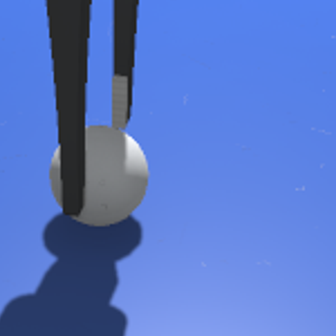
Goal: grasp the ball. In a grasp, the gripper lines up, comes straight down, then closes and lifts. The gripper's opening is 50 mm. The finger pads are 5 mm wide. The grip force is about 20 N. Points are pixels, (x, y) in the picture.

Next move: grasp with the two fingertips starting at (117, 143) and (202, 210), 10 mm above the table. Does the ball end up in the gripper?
No.
